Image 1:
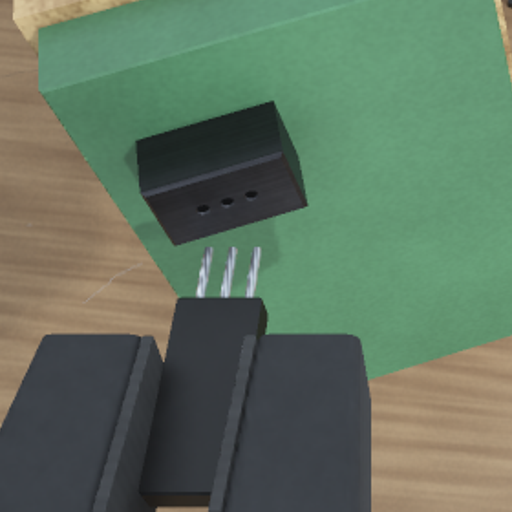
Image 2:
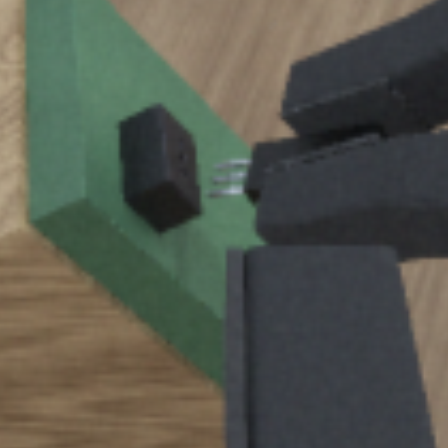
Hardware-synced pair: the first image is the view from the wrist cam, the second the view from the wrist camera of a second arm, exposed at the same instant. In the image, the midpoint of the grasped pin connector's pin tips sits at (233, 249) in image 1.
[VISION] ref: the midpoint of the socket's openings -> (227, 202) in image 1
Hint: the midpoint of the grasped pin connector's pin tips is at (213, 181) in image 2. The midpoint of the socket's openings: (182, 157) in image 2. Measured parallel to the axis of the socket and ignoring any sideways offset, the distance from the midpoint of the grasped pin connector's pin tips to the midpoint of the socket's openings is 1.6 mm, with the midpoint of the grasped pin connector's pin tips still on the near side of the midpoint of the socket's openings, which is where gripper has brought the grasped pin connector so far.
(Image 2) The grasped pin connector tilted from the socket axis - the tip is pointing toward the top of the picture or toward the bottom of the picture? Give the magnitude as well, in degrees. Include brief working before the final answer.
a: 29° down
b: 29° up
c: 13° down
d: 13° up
Tip at (213, 181)
10 mm back along its center line: (273, 171)
If it were straight, that would be at (272, 153)
The difference has a component of 16.5 px toward the bottom of the picture
At about 7.08 px/mm, that's 16.5 / 7.08 = 2.3 mm
Its tail end leans asin(2.3 / 10) = 13° that way, so its tip points toward the top of the picture
So: d

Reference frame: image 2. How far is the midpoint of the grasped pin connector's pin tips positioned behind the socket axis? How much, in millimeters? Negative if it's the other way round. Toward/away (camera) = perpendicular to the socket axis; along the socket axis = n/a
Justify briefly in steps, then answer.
Image 2: tip at (213, 181), socket at (182, 157)
Image 1: tip at (233, 249), socket at (227, 202)
Let g be the gap along the axis, d the offset away from image 2's camera, and s the offset downward in image 2
s ≈ 5.0 mm
In image 2 it looks 2.6 mm out along the axis: 0.93 g + 0.37 d = 2.6
In image 1 it looks -0.1 mm across the axis (right is positive): 0.83 d - 0.55 s = -0.1
Solving: g = 1.5 mm, d = 3.2 mm
So: 3.2

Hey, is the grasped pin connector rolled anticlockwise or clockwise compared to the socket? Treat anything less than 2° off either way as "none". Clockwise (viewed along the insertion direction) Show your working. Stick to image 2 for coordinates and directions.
Across its tip, its midline runs from (208, 197) to (217, 164)
Matched to the socket, that would run from (209, 199) to (216, 163)
So it's rolled about 7° clockwise
So: clockwise

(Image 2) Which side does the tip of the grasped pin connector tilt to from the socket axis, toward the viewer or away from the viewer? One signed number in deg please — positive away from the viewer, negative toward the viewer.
9
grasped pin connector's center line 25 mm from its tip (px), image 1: (192, 480)
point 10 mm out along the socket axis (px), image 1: (238, 280)
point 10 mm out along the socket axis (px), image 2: (241, 129)
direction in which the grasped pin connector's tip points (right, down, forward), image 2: [-0.86, 0.20, 0.47]
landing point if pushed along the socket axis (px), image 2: (203, 185)
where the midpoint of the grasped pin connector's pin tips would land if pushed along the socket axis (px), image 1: (231, 237)
